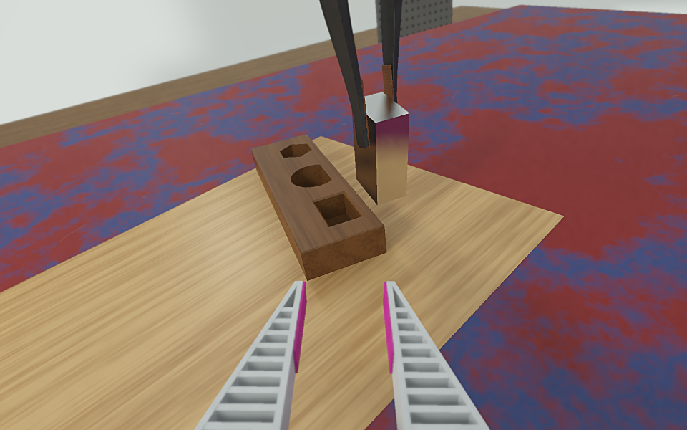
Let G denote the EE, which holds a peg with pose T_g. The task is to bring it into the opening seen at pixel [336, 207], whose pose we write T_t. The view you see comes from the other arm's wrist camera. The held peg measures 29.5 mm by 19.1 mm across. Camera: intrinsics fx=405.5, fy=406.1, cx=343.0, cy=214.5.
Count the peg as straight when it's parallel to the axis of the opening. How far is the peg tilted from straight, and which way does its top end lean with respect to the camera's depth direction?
7 degrees, top end toward the camera

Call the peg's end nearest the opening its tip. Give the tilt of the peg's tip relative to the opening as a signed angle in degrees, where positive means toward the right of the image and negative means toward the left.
-3°

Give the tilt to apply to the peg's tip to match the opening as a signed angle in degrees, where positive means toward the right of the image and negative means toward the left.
+3°

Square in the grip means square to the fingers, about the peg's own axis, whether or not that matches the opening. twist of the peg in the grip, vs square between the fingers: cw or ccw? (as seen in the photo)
cw

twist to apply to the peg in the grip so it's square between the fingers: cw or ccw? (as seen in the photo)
ccw

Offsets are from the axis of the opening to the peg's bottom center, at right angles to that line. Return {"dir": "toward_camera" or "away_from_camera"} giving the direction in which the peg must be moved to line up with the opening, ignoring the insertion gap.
{"dir": "toward_camera"}

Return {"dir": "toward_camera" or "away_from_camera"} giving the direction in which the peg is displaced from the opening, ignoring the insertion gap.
{"dir": "away_from_camera"}

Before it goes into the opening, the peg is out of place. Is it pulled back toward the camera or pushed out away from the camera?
Pushed out

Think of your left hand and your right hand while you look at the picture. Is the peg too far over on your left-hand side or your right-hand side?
It's too far over on the right-hand side.

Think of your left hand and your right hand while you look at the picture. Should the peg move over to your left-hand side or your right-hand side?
It should move over to the left-hand side.
